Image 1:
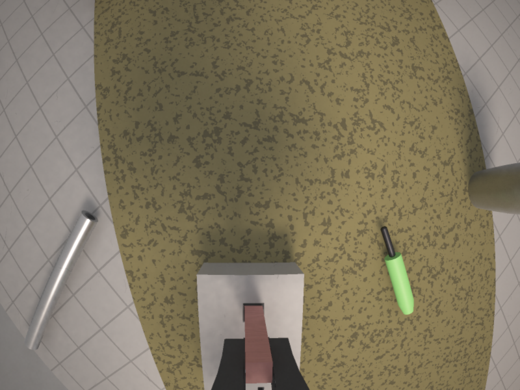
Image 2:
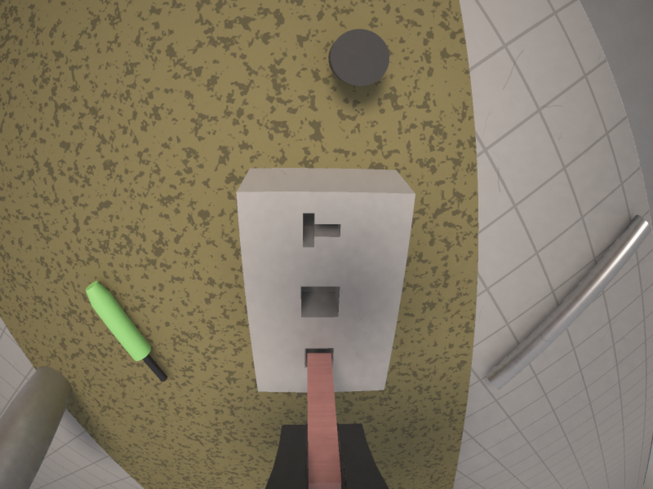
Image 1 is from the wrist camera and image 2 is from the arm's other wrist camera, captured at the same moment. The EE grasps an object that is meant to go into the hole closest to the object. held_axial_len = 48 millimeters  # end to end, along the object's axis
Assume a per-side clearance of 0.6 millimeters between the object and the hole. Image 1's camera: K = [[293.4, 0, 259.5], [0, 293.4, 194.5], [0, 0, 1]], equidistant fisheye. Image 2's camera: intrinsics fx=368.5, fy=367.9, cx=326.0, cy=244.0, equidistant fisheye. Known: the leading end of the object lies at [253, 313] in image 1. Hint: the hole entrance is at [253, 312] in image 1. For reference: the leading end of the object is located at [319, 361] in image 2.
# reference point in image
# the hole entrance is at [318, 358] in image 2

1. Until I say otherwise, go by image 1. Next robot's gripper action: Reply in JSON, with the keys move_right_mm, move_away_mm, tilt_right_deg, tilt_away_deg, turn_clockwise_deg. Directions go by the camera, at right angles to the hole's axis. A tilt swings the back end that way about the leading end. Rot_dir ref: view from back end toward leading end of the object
{"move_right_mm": 0.0, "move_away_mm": 0.0, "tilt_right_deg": 0, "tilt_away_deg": 0, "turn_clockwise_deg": 0}
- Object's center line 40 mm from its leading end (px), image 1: [257, 359]
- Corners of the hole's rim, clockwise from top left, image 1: [243, 303], [263, 303], [263, 321], [243, 321]
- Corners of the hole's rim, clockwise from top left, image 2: [305, 349], [332, 348], [331, 367], [305, 367]
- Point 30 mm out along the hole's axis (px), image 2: [322, 429]
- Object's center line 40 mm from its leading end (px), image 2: [323, 462]
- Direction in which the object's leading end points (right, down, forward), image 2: [-0.04, -0.45, 0.89]
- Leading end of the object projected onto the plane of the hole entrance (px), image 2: [318, 358]
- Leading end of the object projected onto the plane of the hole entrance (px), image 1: [253, 312]
